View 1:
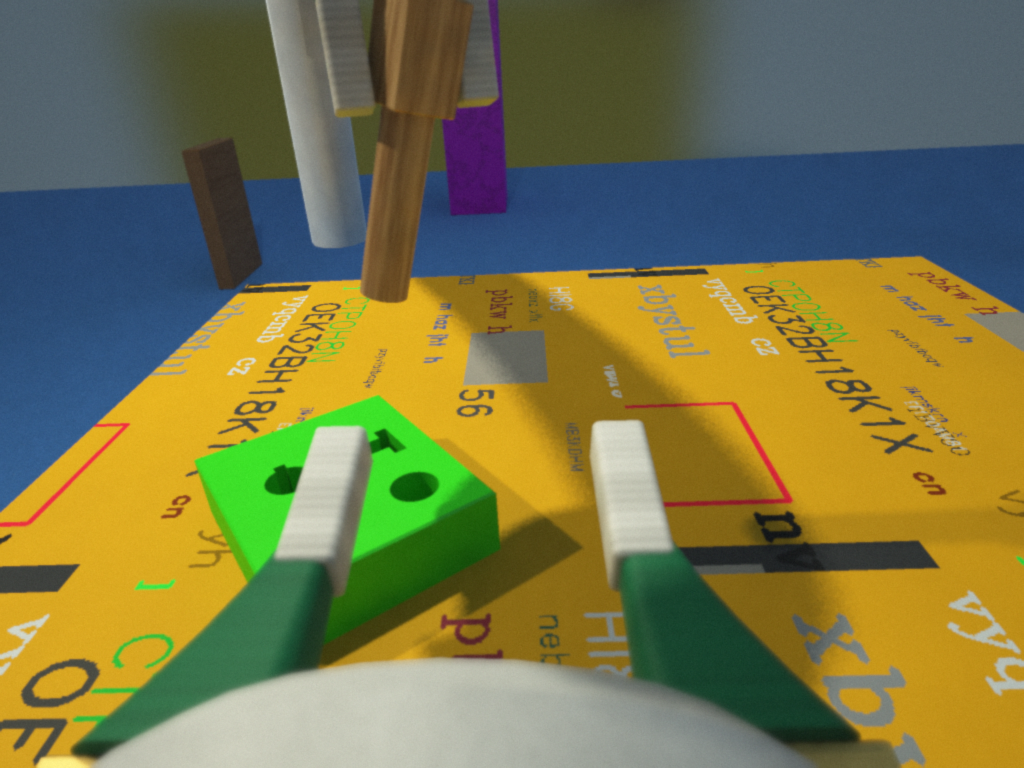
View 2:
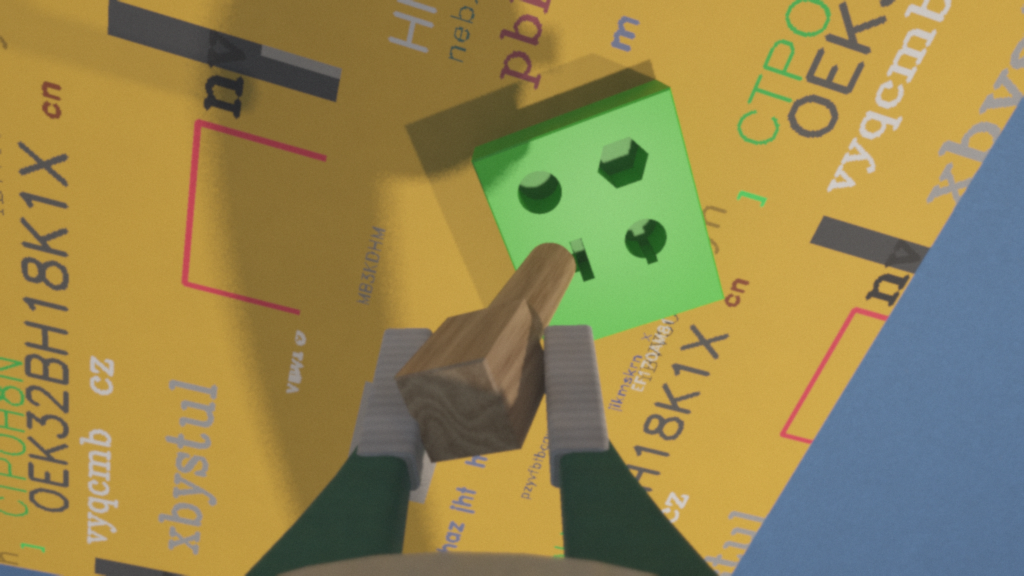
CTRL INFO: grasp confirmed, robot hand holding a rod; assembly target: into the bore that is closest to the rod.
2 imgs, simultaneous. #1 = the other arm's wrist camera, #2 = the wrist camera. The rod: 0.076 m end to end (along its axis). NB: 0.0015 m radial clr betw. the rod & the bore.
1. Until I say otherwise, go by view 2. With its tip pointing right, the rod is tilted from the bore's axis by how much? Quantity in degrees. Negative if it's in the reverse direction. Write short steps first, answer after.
Tip at (550, 266)
50 mm back along its center line: (500, 344)
If it were straight, that would be at (563, 361)
The difference has a component of 60.6 px left
At about 4.98 px/mm, that's 60.6 / 4.98 = 12.2 mm
Its tail end leans asin(12.2 / 50) = 14° that way, so its tip points right
So: 14
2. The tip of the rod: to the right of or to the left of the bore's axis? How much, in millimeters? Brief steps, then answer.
Tip at (550, 266), bore at (539, 192)
Gap along the axis ≈ 67.9 mm
Pushed straight in, it lands at (541, 196)
Its miss has a component of 1.1 px right
Scale that way ≈ 2.69 px/mm
Offset = 1.1 / 2.69 = 0.4 mm
So: right, 0.4 mm
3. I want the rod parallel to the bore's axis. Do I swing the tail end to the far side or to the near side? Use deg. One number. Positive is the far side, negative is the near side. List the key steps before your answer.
Tip at (550, 266)
50 mm back along its center line: (500, 344)
If it were straight, that would be at (563, 361)
The difference has a component of 20.0 px to the near side
At about 4.32 px/mm, that's 20.0 / 4.32 = 4.6 mm
Its tail end leans asin(4.6 / 50) = 5° that way, so its tip points to the far side
So: 5
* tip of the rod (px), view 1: (383, 293)
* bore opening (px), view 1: (414, 486)
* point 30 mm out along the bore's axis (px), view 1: (403, 409)
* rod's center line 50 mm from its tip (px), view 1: (408, 109)
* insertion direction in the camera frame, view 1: [0.05, 0.88, 0.47]
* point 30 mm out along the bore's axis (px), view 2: (543, 218)
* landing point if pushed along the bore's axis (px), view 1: (412, 484)
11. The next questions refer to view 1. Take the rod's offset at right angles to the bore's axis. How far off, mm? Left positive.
0.7 mm
